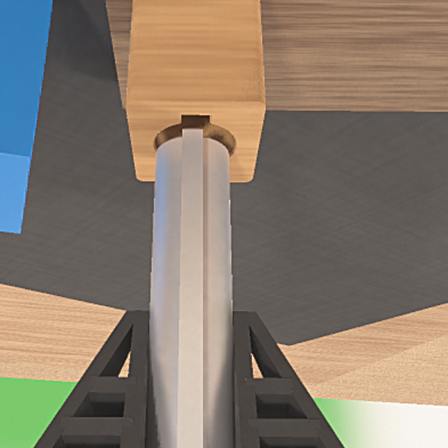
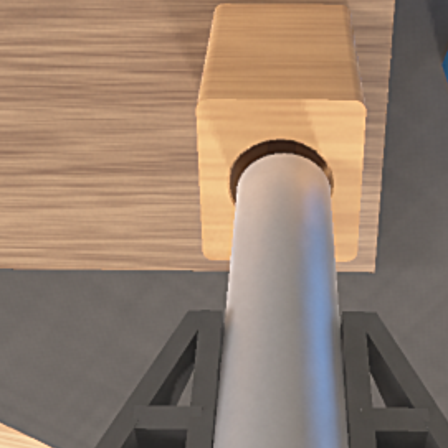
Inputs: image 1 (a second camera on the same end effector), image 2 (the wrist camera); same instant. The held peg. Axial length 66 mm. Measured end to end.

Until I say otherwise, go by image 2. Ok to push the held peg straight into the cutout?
Yes. It's lined up and straight, so guide it straight in.
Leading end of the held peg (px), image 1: (192, 152)
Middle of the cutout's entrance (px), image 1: (195, 145)
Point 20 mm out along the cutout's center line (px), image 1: (194, 245)
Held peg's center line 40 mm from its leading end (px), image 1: (190, 373)
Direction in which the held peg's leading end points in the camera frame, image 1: [0.01, -0.89, 0.45]
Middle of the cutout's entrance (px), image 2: (280, 184)
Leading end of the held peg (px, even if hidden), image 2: (283, 191)
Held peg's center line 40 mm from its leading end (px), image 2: (281, 395)
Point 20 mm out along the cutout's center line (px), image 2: (279, 269)
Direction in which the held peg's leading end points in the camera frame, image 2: [0.01, -0.51, 0.86]
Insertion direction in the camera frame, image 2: [0.01, -0.51, 0.86]
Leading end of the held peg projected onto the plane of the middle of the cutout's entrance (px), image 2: (283, 185)
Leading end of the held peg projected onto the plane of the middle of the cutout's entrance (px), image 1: (192, 145)
